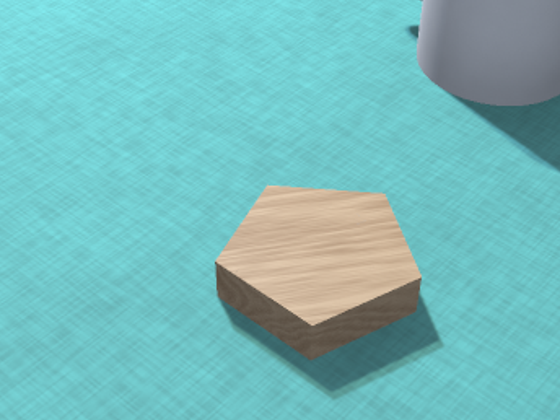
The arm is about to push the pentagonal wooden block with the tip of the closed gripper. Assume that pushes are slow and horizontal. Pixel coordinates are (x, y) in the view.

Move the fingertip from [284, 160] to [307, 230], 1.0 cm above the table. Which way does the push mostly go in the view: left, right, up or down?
down

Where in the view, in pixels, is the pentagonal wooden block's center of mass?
[319, 263]

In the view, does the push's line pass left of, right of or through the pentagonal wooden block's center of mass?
Through it

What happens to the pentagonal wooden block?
It slides along with almost no turn.
